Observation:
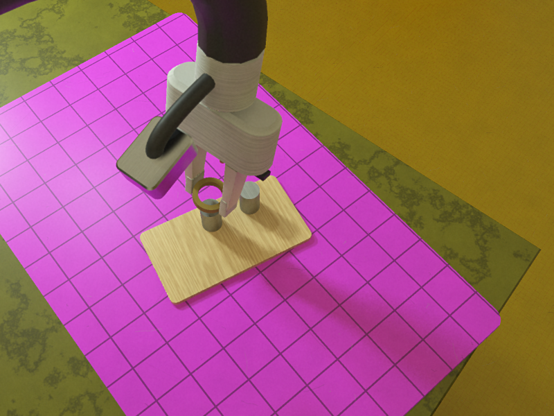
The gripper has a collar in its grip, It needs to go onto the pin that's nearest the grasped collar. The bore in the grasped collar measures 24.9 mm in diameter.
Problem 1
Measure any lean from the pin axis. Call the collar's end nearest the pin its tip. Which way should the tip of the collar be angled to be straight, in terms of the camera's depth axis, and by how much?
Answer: Toward the camera, 7°

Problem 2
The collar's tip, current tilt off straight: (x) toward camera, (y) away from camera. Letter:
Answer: y

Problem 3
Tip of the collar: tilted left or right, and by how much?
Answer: Left by 7°
